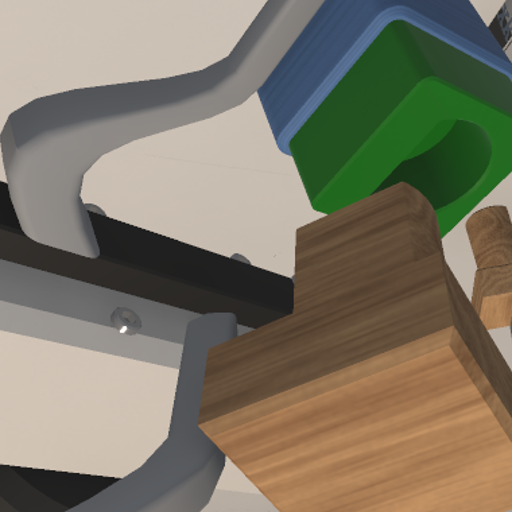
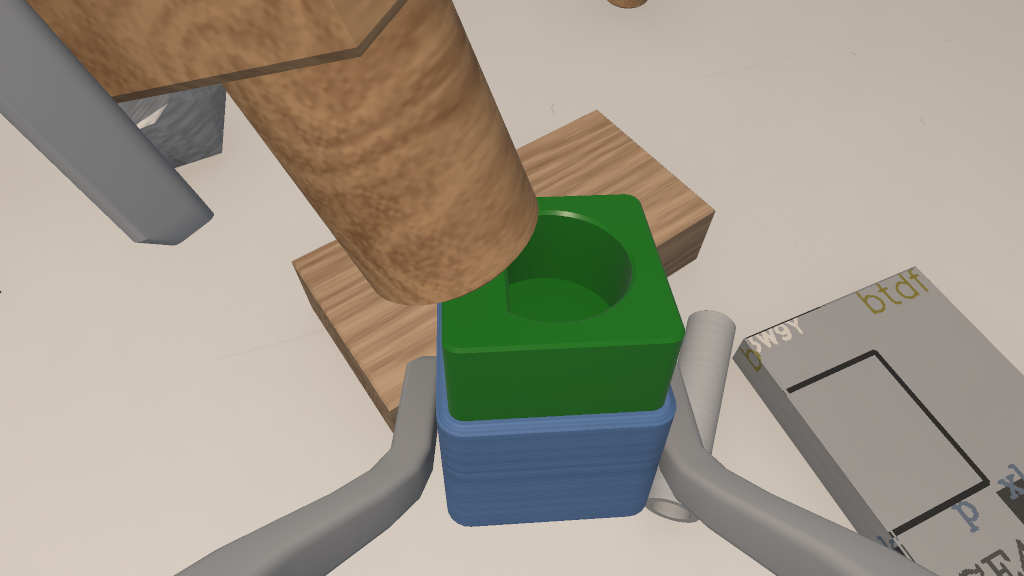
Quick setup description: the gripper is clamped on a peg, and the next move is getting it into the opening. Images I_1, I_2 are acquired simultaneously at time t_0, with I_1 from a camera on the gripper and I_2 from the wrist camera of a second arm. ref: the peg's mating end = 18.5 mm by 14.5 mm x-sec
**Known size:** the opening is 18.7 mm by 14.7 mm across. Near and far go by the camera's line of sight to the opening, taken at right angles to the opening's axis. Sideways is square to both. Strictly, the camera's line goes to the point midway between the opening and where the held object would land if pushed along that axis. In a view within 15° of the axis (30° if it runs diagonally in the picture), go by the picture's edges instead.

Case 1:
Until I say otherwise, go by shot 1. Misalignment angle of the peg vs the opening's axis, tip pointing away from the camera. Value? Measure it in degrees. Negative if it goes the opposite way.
18
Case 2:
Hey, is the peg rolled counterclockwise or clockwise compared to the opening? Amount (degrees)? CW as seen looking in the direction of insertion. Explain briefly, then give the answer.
Across its tip, its midline runs from (311, 255) to (425, 205)
Matched to the opening, that would run from (328, 270) to (407, 187)
So it's rolled about 25° clockwise
=> Clockwise, 25°
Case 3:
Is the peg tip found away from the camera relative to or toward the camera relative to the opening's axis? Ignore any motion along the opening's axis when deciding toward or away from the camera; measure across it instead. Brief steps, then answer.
Shot 1: tip at (367, 230), opening at (431, 172)
Shot 2: tip at (453, 240), opening at (552, 261)
Let g be the gap along the axis, d the offset away from shot 1's camera, and s the offset to the right in shot 1
s ≈ -11.2 mm
In shot 1 it looks 2.9 mm out along the axis: 0.78 g + 0.62 d + 0.04 s = 2.9
In shot 2 it looks -10.0 mm across the axis (right is positive): 0.93 d + 0.37 s = -10.0
Solving: g = 9.3 mm, d = -6.3 mm
=> Toward
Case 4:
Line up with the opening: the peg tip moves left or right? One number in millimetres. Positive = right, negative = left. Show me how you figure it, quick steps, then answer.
Tip at (367, 230), opening at (431, 172)
Gap along the axis ≈ 9.2 mm
Pushed straight in, it lands at (345, 181)
Its miss has a component of 81.2 px left
Scale that way ≈ 7.24 px/mm
Offset = 81.2 / 7.24 = 11.2 mm
=> 11.2
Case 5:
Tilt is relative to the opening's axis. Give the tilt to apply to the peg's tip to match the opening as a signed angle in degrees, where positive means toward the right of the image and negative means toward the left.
-10°
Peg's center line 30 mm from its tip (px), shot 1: (380, 405)
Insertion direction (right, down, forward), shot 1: [-0.29, -0.73, 0.62]
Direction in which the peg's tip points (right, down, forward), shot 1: [-0.01, -0.59, 0.80]
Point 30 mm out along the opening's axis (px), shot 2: (571, 0)
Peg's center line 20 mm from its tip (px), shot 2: (351, 61)
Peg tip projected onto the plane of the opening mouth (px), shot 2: (457, 304)
